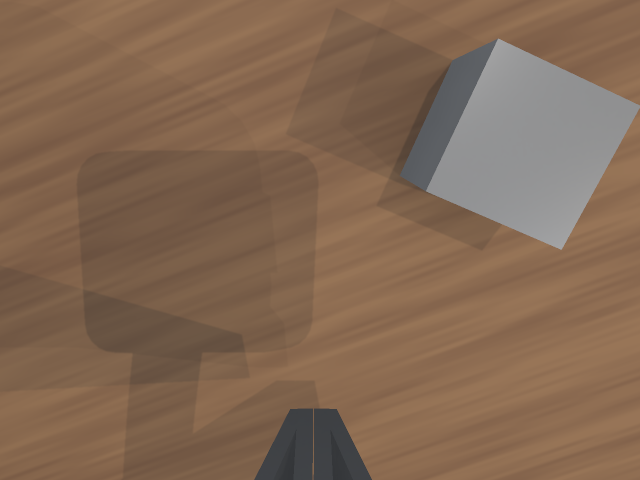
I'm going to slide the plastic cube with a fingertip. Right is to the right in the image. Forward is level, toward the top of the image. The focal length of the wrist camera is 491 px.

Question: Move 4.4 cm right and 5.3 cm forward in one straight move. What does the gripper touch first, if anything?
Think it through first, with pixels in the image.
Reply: Path of the gripper's tip: (313, 430) to (575, 151)
Height above the table: 2.1 cm to 2.1 cm
After 4.7 cm, a finger hits the plastic cube at (526, 230).
Answer: The plastic cube

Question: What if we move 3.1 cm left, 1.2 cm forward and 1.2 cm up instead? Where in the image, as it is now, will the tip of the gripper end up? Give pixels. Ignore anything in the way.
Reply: (119, 412)

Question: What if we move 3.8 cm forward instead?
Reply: (312, 240)

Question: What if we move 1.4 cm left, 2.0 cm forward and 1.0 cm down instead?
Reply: (244, 313)
